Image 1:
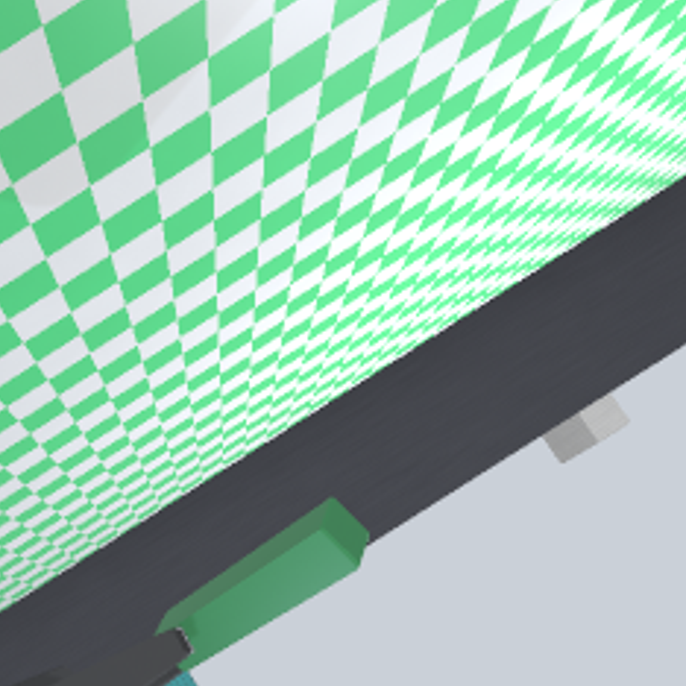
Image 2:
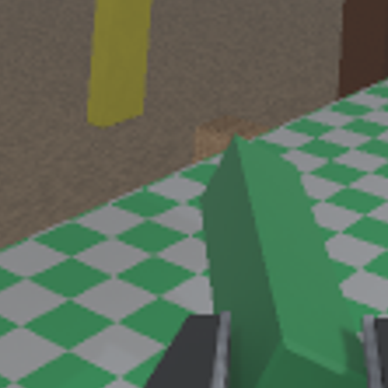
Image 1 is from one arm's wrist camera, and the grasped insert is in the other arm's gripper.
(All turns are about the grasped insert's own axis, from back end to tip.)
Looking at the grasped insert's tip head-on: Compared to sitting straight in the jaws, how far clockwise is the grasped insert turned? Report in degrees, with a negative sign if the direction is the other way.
-27.9
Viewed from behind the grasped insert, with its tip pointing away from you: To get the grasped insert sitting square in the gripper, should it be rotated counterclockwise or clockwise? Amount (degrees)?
counterclockwise, 27.9°
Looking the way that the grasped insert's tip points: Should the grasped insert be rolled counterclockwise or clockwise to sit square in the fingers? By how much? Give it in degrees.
counterclockwise, 27.9°
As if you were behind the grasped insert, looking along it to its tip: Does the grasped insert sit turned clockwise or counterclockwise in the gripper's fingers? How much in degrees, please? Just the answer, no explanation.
clockwise, 27.9°
